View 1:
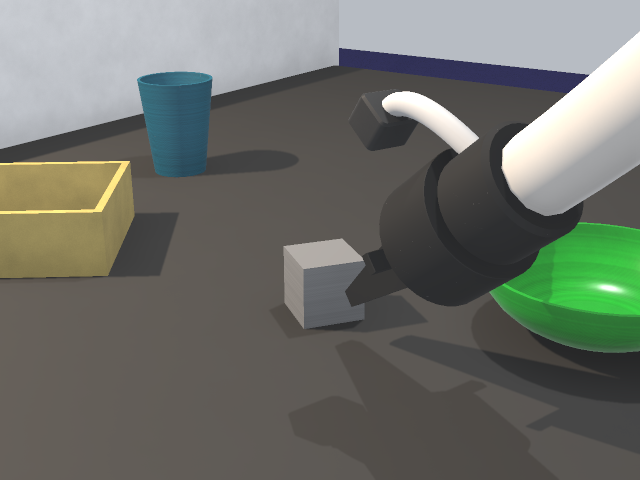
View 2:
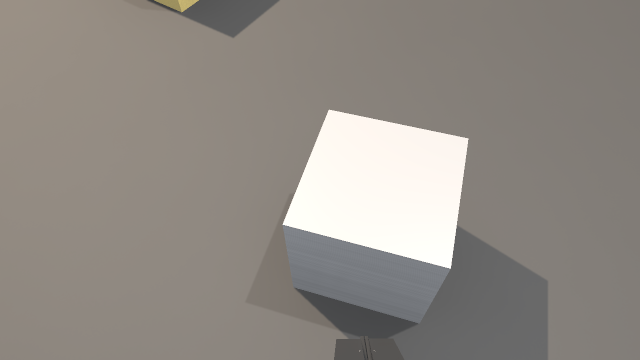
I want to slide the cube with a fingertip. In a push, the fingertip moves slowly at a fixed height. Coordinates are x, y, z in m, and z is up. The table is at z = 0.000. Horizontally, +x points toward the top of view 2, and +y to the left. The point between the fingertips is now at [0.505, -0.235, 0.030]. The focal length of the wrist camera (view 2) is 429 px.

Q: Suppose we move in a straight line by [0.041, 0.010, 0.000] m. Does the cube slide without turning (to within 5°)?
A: No
